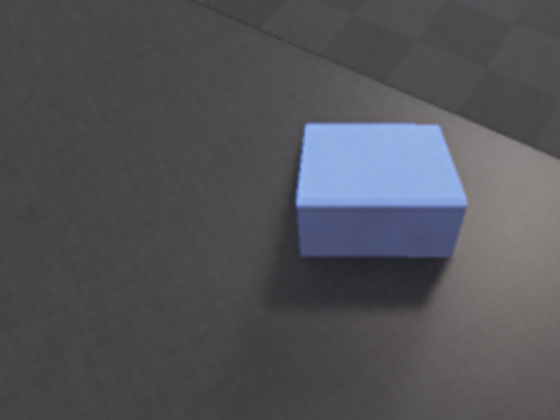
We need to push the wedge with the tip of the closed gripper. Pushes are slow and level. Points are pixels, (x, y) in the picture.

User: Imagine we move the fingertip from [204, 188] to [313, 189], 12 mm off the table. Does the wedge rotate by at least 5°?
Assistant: No
